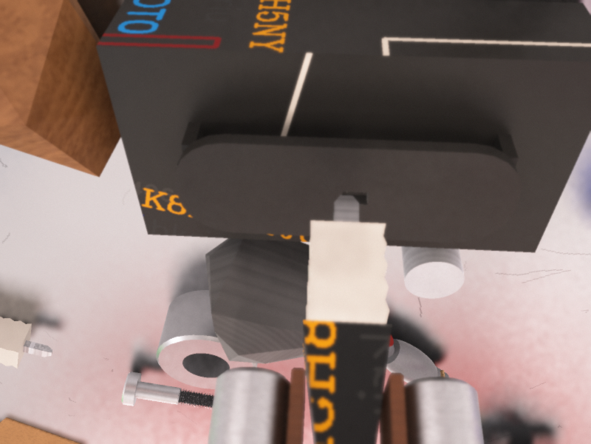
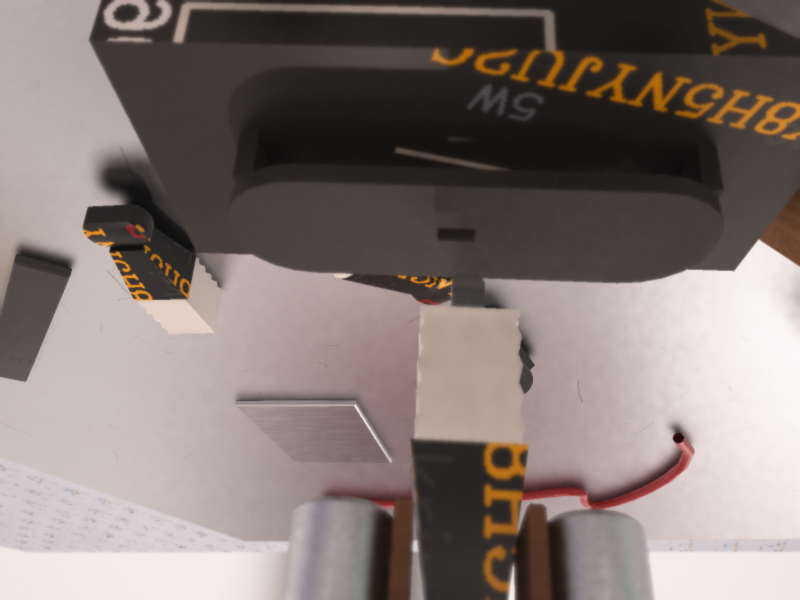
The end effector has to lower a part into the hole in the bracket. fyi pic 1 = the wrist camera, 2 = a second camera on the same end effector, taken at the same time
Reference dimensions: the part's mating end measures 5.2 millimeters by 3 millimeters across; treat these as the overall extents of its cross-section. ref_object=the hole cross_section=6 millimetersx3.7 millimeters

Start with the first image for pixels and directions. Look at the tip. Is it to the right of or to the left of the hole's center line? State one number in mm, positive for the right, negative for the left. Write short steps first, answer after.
Tip at (346, 197), hole at (354, 198)
Gap along the axis ≈ 4.6 mm
Pushed straight in, it lands at (346, 183)
Its miss has a component of 8.5 px to the left
Scale that way ≈ 4.41 px/mm
Offset = 8.5 / 4.41 = 1.9 mm
Final answer: -1.9

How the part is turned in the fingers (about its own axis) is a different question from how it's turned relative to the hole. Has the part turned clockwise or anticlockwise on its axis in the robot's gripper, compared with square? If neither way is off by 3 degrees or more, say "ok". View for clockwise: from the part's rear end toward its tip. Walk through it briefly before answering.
Across its tip, its midline runs from (340, 197) to (352, 197)
Square in the fingers, that would run from (340, 197) to (352, 197)
So it's rolled about 0°
Final answer: ok

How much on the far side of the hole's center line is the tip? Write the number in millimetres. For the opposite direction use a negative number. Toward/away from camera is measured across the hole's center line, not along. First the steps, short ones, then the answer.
The first image: tip at (346, 197), hole at (354, 198)
The second image: tip at (467, 274), hole at (456, 234)
Let g be the gap along the axis, d the offset away from the first image's camera, and s the offset to the right in the first image
s ≈ -1.9 mm
In the first image it looks -0.3 mm out along the axis: 0.69 g + 0.73 d + 0.01 s = -0.3
In the second image it looks 6.4 mm out along the axis: 0.85 g - 0.52 d + 0.02 s = 6.4
Solving: g = 4.6 mm, d = -4.8 mm
Final answer: -4.8

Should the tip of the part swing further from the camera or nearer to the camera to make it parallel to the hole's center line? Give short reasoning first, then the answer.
If it were straight, the part would be seen about 43° from end-on
It's seen about 52° from end-on
Its rear end leans 52 - 43 = 9° further from the camera, so its tip points nearer to the camera
Final answer: further

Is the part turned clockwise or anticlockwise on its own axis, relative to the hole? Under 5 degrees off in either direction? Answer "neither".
neither

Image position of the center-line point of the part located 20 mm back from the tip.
(345, 277)

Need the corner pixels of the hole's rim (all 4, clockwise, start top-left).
(342, 192), (368, 193), (367, 204), (341, 203)

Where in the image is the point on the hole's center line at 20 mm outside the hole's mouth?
(355, 265)

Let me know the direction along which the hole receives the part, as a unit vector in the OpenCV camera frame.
[0.06, -0.72, 0.70]

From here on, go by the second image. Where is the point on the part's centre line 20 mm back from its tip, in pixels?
(467, 380)

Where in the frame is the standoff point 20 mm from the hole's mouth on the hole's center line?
(453, 349)

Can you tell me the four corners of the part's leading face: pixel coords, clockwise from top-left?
(460, 271), (476, 271), (475, 277), (459, 276)

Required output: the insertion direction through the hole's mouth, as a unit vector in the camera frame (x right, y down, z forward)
[0.05, -0.89, 0.44]

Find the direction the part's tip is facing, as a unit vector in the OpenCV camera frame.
[0.06, -0.81, 0.58]

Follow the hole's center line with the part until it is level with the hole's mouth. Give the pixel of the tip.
(468, 249)

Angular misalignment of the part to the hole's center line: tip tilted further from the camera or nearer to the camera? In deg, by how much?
further, 9 degrees
